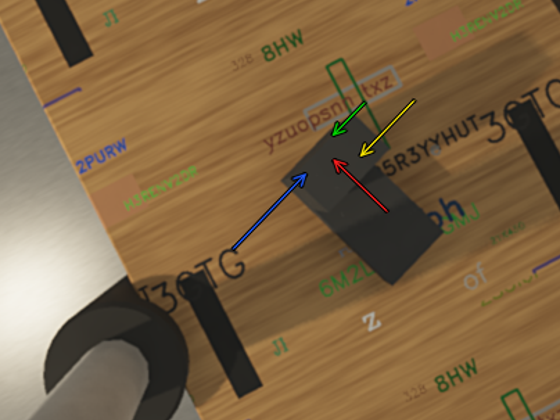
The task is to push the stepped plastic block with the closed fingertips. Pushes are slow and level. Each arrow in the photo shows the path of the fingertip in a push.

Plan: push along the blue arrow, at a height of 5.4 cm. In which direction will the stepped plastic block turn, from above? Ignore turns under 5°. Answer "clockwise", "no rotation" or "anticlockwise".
clockwise
